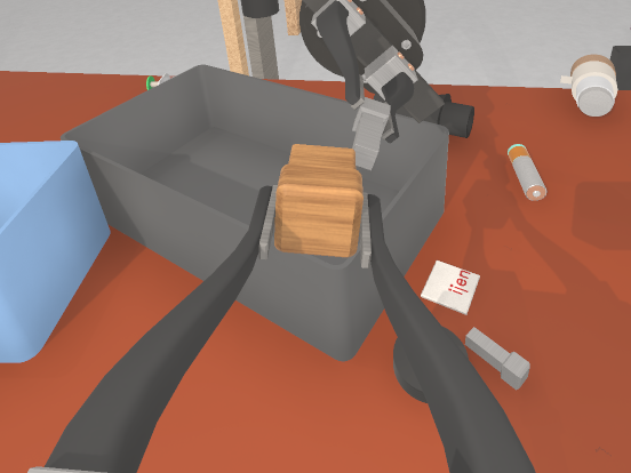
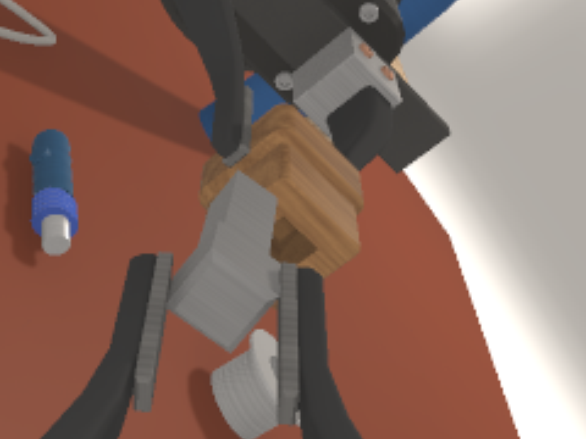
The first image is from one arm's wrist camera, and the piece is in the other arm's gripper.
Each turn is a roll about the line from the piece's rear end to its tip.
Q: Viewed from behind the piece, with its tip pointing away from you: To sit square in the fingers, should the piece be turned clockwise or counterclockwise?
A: counterclockwise

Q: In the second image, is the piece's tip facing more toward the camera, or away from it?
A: away

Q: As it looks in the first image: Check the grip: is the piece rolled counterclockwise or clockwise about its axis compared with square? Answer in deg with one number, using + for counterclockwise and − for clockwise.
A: 32

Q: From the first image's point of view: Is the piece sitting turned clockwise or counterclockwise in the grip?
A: counterclockwise
